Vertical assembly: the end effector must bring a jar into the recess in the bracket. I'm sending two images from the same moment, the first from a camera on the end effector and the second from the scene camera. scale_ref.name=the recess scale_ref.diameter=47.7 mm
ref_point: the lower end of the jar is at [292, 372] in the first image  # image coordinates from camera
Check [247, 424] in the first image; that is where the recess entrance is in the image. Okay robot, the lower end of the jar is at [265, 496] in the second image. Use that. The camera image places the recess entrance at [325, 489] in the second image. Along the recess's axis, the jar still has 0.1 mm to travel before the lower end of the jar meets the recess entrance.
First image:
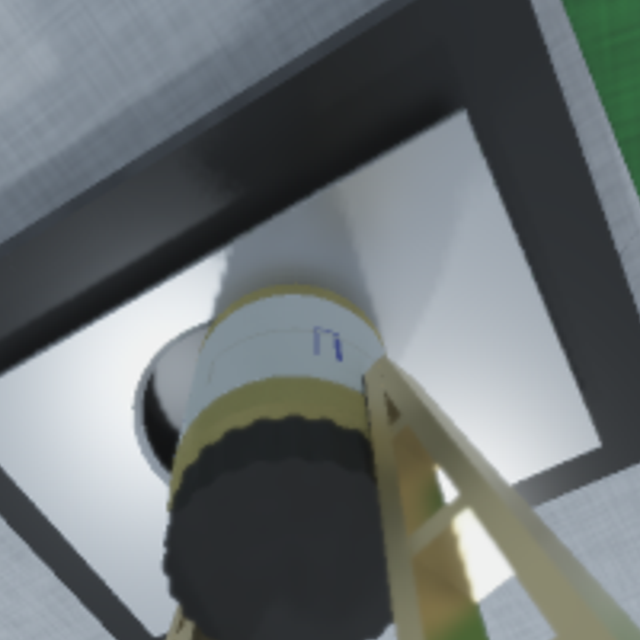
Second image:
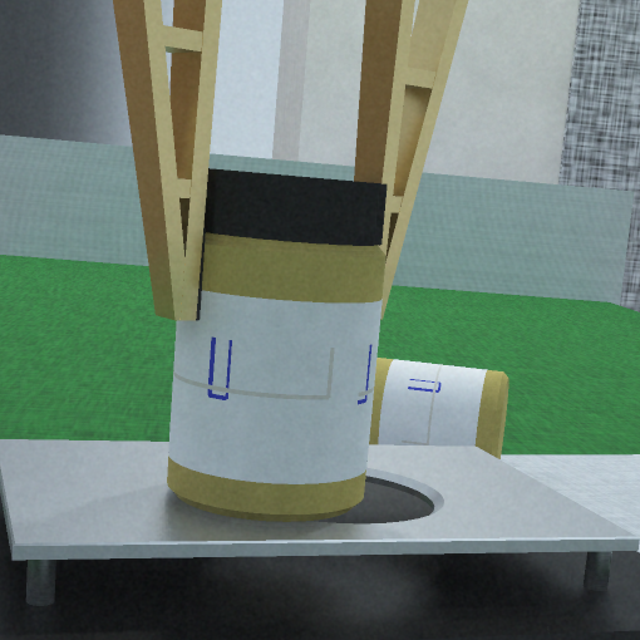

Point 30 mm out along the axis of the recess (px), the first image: [240, 500]
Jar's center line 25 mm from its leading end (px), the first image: [292, 430]
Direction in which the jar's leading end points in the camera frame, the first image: [0.00, -0.55, 0.83]
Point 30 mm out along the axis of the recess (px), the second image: [337, 353]
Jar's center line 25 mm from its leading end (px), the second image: [274, 378]
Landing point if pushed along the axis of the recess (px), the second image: [265, 497]
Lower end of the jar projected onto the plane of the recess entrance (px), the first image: [292, 372]
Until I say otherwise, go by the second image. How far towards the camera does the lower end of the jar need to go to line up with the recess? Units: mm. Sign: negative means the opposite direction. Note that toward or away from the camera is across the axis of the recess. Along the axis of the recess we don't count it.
-10
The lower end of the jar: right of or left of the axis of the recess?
Left
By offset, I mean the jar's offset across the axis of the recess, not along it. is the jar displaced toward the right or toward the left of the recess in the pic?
toward the left
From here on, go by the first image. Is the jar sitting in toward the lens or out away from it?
in
